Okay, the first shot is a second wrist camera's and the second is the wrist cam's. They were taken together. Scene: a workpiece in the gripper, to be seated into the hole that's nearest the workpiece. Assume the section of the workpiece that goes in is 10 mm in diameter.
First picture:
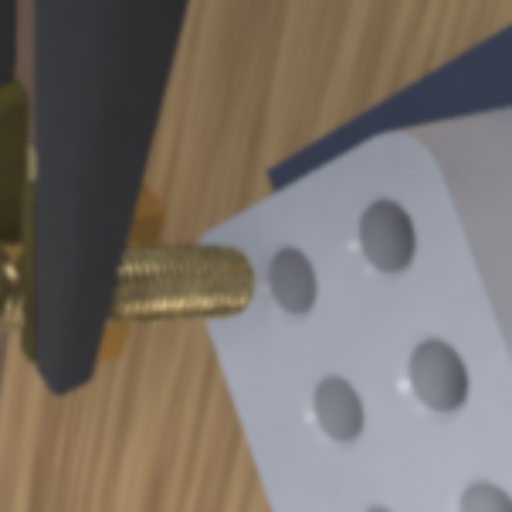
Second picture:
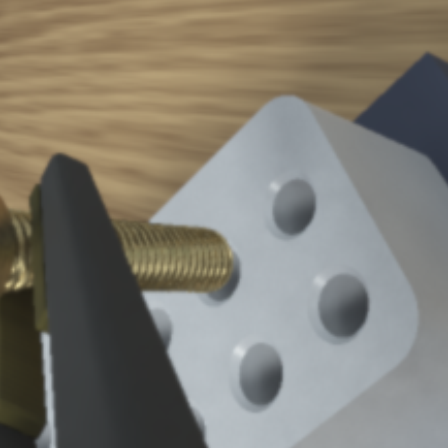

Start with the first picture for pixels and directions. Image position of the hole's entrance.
(380, 238)

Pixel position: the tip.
(225, 281)

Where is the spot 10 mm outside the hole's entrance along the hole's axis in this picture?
(331, 251)

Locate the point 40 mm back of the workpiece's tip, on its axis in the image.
(27, 285)

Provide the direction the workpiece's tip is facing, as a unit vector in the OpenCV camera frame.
[0.67, -0.07, 0.74]

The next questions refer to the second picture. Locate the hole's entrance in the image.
(337, 303)

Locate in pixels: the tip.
(207, 259)

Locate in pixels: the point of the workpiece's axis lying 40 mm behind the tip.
(37, 251)

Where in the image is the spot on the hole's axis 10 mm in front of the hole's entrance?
(296, 290)

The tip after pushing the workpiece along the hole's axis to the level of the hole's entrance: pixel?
(334, 301)

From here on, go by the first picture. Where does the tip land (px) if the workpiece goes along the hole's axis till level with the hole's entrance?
(377, 241)

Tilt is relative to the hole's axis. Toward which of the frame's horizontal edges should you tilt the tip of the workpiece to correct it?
Toward the top edge

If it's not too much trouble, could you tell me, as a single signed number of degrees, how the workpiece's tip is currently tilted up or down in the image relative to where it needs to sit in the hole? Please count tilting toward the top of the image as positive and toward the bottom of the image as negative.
-8°

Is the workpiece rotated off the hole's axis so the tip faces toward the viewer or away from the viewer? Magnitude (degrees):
Away, 17 degrees

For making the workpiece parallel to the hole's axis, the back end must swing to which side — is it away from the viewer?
Yes

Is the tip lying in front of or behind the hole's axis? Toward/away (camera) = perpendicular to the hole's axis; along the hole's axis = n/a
Behind

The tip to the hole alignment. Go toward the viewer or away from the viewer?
Toward
